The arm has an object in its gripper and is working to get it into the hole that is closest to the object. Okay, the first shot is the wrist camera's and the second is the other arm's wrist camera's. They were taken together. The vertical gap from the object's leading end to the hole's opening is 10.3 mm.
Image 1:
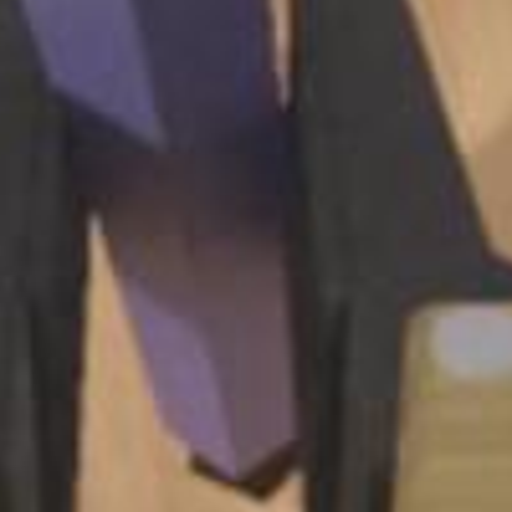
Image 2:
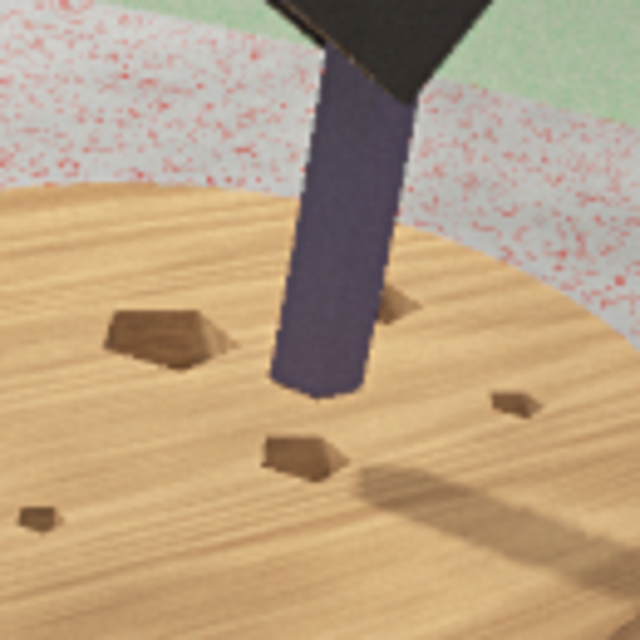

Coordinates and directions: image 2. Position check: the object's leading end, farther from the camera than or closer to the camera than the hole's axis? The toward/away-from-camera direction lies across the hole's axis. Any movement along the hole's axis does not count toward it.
Farther
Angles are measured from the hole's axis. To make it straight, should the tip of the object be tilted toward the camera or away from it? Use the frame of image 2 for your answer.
The tip should be tilted 6° away from the camera.
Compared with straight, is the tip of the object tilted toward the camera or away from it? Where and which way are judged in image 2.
The tip is tilted 6° toward the camera.
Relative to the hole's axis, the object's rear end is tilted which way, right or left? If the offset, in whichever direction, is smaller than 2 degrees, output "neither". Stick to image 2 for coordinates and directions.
Right
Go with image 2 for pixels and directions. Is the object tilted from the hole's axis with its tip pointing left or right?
Left
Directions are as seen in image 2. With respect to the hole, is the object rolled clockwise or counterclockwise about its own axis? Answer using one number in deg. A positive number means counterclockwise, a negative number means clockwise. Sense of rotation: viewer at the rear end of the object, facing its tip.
-11
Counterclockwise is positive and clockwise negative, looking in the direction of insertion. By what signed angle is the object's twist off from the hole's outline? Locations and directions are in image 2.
-11°
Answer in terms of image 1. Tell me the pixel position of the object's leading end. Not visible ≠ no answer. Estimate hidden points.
[236, 409]
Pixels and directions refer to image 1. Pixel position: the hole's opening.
[250, 436]
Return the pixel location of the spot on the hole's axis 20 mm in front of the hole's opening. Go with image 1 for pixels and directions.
[257, 392]
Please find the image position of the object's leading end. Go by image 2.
[312, 384]
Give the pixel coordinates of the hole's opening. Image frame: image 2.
[303, 456]
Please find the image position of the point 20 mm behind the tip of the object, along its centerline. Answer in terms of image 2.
[339, 240]
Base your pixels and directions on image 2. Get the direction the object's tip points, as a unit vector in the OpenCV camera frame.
[-0.11, 0.92, 0.37]
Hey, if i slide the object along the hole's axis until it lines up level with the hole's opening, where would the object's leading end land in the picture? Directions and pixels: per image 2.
[302, 450]
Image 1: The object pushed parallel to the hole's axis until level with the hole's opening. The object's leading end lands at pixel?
[234, 431]
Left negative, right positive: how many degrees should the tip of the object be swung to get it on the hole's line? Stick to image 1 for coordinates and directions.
-4°
